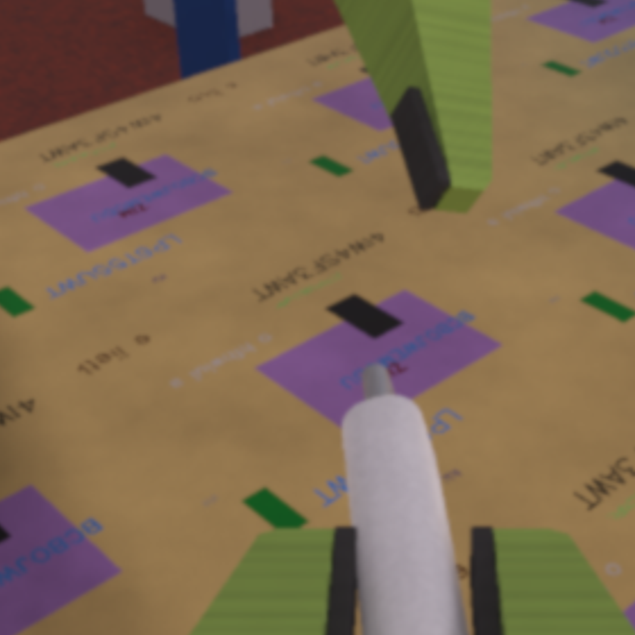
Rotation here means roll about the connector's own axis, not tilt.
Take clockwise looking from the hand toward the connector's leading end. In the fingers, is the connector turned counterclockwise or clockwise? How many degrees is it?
counterclockwise, 14.2°
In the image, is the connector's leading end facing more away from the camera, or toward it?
away
